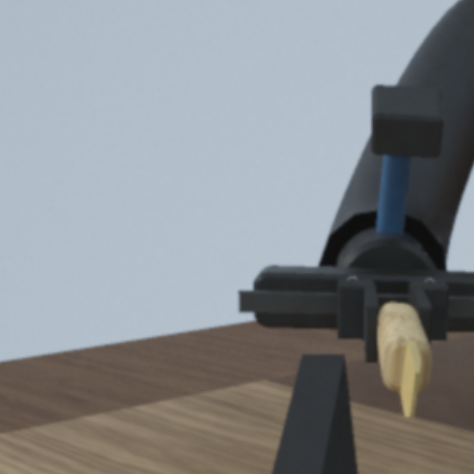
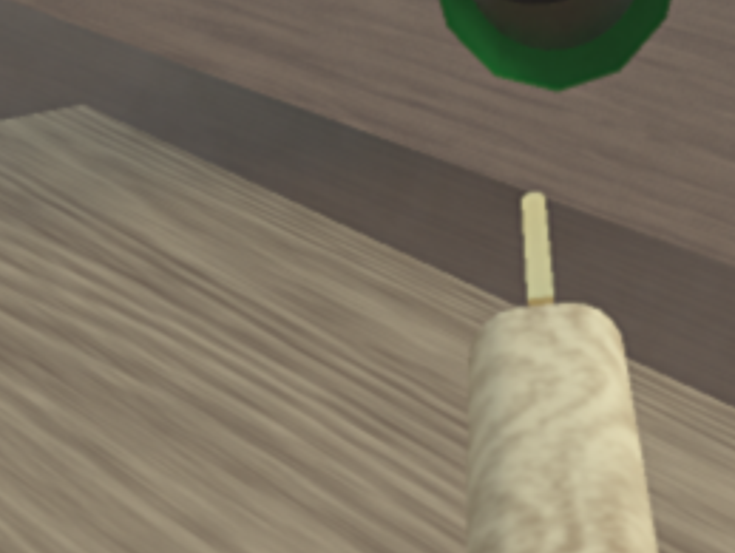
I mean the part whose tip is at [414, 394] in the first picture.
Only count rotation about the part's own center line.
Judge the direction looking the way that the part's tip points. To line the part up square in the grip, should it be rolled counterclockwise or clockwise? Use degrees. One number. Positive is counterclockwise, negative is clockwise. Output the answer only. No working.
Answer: -6
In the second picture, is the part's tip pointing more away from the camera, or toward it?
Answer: Away
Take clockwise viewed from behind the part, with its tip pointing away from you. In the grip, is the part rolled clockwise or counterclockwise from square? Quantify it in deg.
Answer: Counterclockwise, 6 degrees
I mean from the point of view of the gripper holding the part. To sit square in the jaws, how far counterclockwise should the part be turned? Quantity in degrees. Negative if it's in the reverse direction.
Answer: -6
